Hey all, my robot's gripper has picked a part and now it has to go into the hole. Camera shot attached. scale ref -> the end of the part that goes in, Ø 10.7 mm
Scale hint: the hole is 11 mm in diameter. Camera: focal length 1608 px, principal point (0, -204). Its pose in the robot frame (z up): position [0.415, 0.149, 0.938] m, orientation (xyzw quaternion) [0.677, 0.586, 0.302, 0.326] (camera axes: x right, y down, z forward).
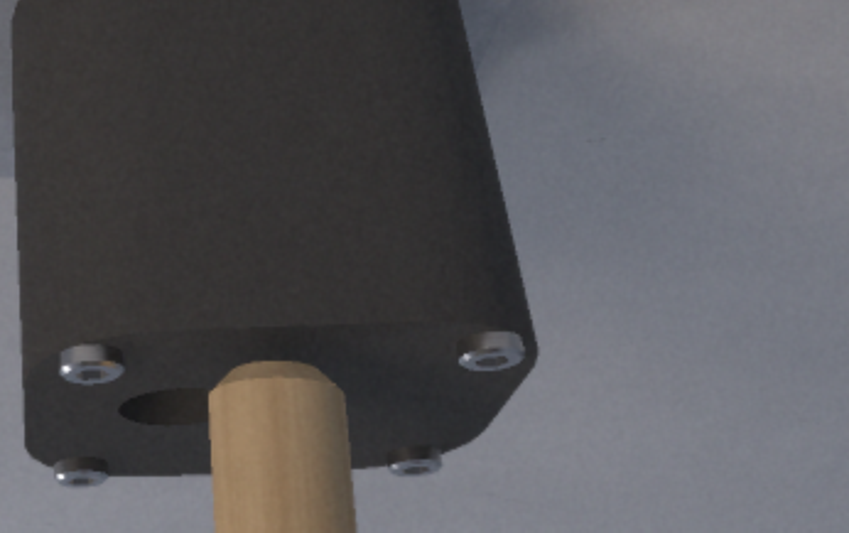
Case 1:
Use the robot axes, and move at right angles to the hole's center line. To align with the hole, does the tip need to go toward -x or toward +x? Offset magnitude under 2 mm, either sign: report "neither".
+x
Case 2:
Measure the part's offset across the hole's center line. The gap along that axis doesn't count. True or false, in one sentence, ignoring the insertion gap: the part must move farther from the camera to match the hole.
True, it must move farther from the camera.
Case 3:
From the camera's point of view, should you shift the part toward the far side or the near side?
The far side
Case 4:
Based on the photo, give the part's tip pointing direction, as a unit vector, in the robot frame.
[-0.03, 0.06, -1.00]
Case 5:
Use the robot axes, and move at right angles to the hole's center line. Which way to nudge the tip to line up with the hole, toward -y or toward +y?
-y
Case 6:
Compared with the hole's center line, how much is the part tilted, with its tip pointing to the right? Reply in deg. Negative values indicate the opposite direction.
+3
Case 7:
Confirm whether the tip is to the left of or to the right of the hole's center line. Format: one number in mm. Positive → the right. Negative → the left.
+8
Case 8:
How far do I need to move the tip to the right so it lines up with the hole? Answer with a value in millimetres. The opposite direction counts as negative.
-8
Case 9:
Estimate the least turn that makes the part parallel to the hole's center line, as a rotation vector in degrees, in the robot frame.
[-3, -2, 0]
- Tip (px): (274, 373)
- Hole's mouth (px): (179, 407)
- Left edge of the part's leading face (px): (229, 374)
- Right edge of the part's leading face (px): (319, 373)
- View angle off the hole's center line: 74°
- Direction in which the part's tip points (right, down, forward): [0.03, -0.82, 0.58]
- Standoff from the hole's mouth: 2 mm
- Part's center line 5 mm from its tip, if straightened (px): (282, 438)
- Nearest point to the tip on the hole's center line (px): (182, 435)
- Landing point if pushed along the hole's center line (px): (270, 344)
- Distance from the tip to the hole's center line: 18 mm
